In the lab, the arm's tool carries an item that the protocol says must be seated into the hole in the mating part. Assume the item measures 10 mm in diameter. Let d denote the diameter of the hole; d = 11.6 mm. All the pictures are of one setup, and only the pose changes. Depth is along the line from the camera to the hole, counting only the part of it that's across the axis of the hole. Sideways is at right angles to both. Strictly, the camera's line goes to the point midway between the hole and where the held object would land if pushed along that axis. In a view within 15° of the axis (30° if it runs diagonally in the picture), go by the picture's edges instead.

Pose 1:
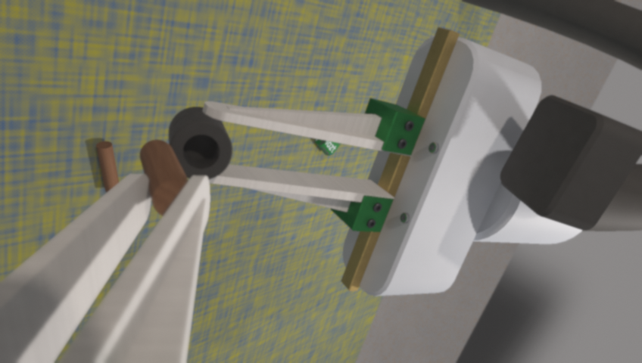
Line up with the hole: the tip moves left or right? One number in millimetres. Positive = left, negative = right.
-13.6
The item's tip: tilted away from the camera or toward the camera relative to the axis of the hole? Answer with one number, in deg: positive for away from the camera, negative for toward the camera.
0
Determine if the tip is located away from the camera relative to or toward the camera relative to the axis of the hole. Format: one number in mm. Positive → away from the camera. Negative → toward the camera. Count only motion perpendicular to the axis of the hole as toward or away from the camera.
-0.8

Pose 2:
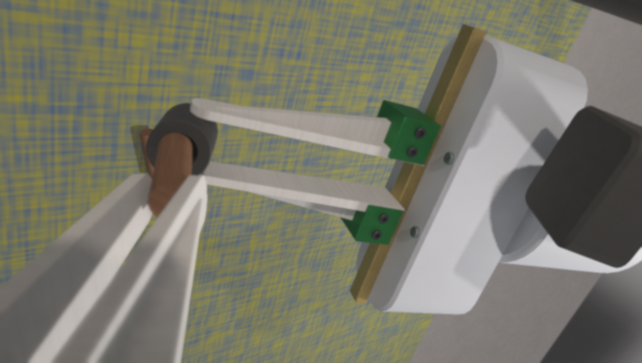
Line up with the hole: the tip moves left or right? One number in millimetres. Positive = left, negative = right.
-1.3
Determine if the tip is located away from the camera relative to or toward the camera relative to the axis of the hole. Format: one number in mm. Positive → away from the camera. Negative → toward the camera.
-0.8

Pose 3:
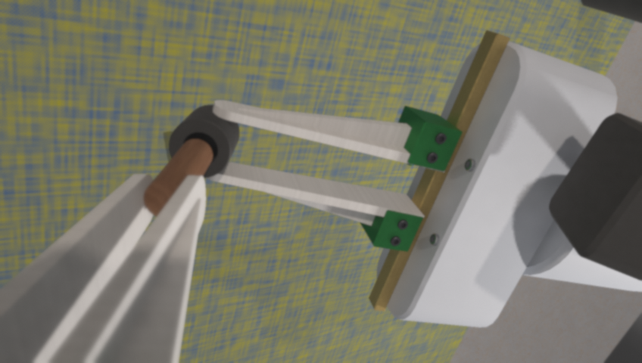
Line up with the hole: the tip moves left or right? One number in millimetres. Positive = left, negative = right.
0.0
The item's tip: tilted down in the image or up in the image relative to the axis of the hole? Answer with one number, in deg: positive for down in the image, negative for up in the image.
0
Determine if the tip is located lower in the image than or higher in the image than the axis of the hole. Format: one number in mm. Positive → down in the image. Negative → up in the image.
0.0

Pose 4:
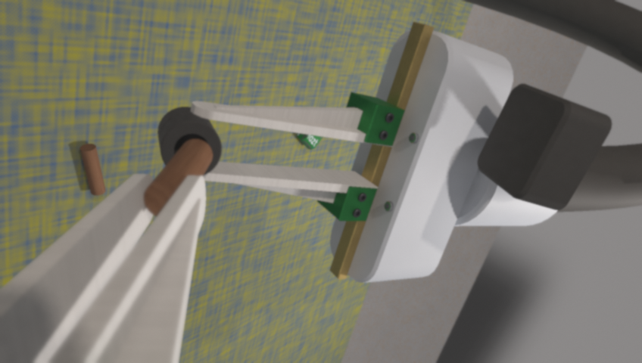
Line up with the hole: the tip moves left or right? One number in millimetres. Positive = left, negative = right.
0.9
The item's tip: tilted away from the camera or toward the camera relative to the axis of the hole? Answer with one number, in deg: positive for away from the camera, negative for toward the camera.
5
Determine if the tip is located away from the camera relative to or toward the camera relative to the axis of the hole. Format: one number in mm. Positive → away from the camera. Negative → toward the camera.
-1.7

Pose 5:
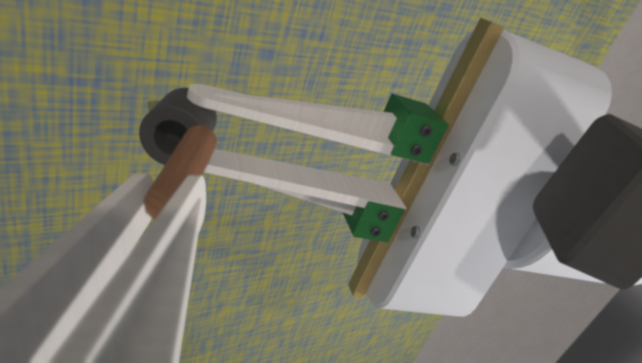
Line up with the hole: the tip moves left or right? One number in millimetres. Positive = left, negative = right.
9.1
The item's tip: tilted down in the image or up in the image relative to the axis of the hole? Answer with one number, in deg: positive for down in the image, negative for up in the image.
-5
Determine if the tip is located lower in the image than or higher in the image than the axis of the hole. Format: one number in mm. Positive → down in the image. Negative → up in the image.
0.6

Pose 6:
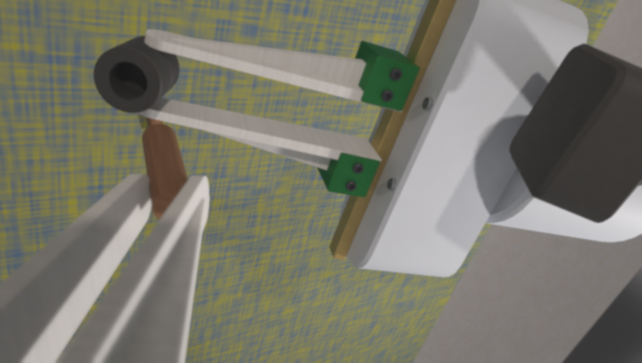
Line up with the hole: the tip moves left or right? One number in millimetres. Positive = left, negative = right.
8.6
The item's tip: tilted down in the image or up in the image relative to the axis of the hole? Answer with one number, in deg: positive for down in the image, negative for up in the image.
-8
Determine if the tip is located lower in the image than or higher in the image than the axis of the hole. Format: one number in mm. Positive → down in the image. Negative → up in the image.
16.2

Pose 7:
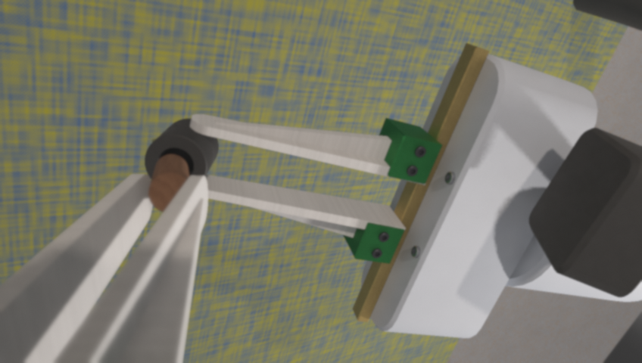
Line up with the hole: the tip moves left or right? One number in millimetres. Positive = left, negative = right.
-0.2
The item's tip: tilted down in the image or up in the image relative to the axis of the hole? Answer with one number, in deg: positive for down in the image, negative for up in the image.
10
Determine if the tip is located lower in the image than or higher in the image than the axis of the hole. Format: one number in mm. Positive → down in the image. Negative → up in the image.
0.2

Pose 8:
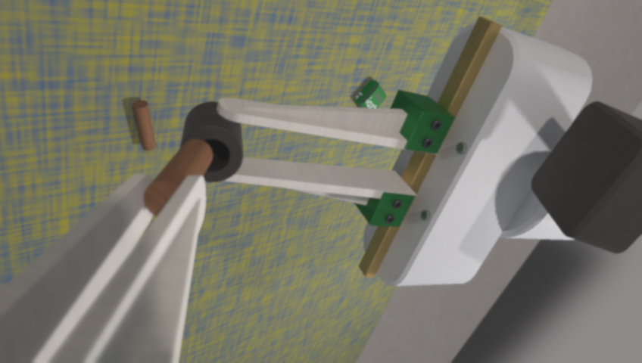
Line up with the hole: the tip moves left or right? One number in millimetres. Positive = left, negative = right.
-4.7
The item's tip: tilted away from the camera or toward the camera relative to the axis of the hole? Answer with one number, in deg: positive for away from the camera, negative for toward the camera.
7
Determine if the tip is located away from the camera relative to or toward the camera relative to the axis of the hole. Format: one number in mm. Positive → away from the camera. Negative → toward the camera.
-0.6
